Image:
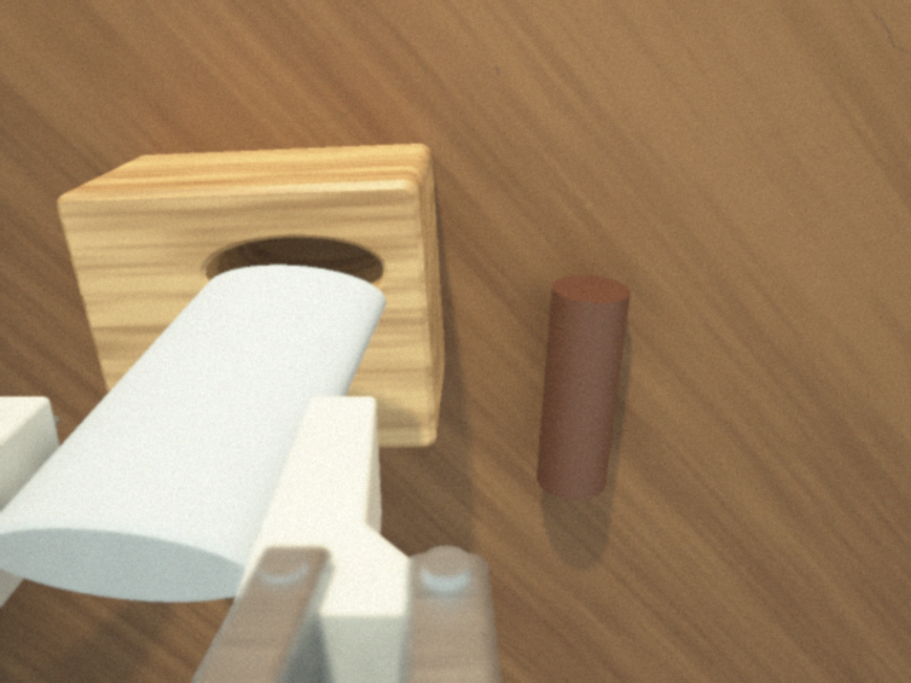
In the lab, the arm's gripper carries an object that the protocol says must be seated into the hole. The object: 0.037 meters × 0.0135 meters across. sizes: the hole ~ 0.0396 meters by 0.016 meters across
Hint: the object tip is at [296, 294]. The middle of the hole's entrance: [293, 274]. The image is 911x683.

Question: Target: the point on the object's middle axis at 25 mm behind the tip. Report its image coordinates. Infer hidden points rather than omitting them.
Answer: [250, 362]
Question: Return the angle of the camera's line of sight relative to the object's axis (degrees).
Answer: 34
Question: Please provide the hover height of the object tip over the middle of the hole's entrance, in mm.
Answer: 15.4
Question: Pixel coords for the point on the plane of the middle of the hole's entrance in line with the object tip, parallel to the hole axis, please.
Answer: [312, 268]
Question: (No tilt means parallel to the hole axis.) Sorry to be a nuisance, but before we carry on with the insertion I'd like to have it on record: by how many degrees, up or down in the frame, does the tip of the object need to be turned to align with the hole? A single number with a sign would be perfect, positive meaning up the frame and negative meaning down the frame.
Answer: -6°
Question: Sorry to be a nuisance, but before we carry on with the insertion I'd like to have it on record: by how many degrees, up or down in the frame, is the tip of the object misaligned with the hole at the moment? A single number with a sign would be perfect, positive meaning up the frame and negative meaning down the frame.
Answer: +6°
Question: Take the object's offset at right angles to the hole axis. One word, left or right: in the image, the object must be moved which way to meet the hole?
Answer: left
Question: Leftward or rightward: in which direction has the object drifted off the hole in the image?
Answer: Rightward
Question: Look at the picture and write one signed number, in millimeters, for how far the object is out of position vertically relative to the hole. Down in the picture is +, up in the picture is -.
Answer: -1.3 mm
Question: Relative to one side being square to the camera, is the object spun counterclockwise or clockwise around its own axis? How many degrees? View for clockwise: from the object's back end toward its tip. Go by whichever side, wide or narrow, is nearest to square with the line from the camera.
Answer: 35° counterclockwise
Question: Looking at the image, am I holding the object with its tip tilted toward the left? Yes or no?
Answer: No
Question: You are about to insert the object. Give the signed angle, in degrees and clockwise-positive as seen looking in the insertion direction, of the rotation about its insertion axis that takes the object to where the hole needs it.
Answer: -3°
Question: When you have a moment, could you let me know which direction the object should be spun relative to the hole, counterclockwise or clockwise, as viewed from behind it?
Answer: Counterclockwise
